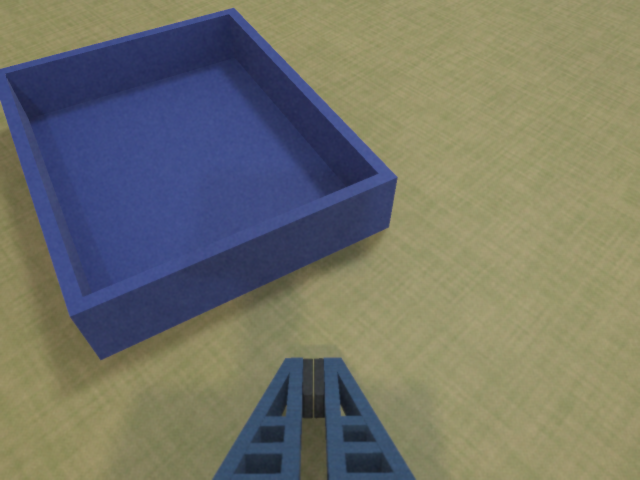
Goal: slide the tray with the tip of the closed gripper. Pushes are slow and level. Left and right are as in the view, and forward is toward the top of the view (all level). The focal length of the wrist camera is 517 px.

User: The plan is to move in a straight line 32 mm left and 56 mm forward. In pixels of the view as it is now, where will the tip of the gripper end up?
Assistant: (213, 203)

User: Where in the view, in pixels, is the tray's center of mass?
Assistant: (184, 155)

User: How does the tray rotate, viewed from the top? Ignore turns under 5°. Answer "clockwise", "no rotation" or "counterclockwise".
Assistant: no rotation
